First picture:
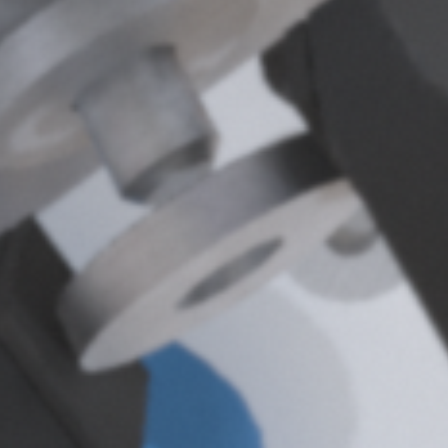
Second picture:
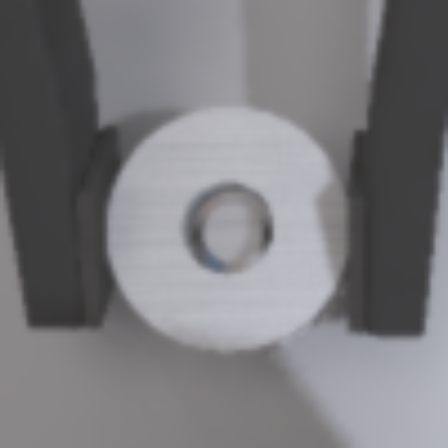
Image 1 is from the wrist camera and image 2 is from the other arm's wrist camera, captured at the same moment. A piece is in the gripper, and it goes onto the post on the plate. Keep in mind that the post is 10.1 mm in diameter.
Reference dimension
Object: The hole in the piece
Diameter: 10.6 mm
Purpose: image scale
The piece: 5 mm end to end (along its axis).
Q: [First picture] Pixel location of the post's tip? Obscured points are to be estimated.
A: (180, 184)
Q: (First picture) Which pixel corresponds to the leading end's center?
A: (202, 221)
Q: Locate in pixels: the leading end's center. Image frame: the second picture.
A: (231, 231)
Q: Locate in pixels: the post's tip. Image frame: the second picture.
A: (233, 233)
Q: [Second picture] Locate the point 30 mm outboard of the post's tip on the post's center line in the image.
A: (203, 213)
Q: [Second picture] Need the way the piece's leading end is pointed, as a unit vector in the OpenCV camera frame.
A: [0.05, 0.15, 0.99]
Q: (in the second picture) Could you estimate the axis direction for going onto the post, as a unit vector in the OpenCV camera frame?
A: [0.05, 0.15, 0.99]
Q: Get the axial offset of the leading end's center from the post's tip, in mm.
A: 3.6 mm
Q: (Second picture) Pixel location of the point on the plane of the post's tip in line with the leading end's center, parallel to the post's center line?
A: (235, 233)
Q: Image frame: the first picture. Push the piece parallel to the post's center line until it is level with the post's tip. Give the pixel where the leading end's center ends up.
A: (182, 182)
